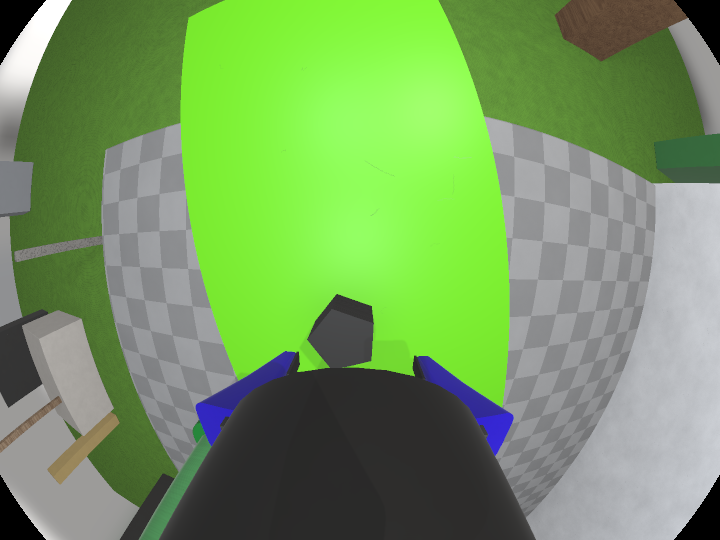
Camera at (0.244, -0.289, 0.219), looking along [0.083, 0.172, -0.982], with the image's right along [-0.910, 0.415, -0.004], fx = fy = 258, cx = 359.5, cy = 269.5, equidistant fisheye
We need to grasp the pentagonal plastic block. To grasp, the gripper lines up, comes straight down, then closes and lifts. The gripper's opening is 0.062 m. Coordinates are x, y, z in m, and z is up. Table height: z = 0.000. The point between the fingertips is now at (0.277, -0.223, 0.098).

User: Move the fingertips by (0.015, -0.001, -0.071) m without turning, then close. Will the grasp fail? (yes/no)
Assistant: no

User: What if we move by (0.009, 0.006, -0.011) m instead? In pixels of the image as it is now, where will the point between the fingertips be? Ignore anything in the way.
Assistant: (346, 364)

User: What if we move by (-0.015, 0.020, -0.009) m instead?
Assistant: (393, 371)
